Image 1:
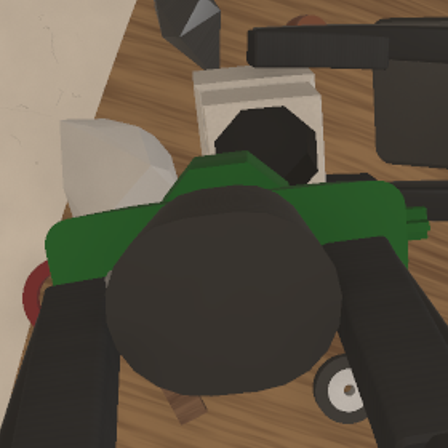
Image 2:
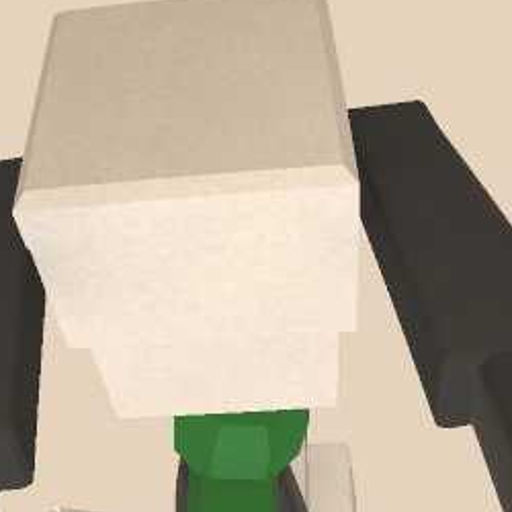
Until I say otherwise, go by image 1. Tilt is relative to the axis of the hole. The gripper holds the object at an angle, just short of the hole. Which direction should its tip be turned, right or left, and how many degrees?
Left, 2 degrees

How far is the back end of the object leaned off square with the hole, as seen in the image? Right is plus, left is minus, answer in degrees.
-2°

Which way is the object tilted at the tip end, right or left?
Right

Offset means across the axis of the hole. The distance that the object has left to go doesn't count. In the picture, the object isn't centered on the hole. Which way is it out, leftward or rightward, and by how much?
Leftward, 9.2 mm

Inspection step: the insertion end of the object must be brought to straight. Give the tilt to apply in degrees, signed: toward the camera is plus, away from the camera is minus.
8°

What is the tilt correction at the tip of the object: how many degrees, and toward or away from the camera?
8° toward the camera
